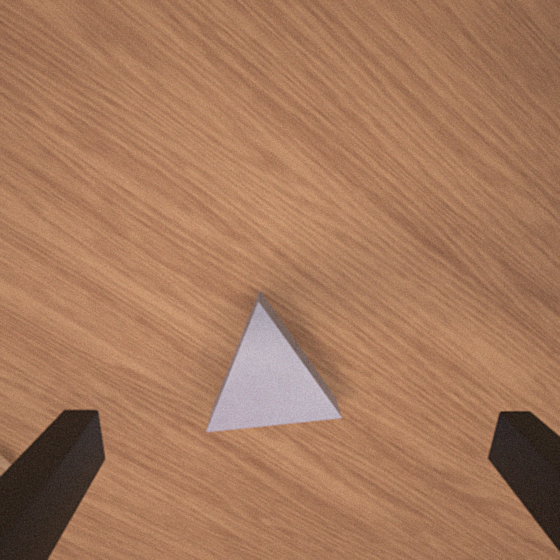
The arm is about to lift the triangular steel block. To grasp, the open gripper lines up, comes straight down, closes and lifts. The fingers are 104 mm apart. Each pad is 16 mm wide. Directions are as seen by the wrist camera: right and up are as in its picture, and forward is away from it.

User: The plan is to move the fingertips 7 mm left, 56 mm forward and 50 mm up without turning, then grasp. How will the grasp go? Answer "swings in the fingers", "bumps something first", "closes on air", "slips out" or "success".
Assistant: closes on air

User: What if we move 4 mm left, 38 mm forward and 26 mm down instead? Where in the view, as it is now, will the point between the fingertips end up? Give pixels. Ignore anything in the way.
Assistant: (283, 460)

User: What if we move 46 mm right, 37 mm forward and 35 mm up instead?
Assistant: (418, 296)

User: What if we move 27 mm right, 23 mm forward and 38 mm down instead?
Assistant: (379, 519)
